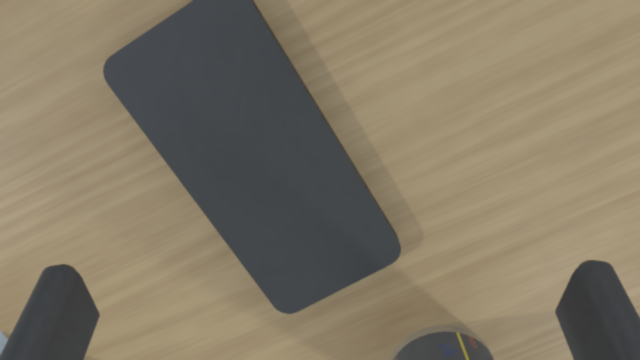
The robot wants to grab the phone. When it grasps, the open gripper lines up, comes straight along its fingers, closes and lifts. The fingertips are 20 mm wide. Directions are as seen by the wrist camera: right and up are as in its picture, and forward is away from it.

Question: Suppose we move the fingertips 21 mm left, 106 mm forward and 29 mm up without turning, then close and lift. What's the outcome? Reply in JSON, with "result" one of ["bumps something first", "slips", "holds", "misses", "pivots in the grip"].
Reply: {"result": "slips"}
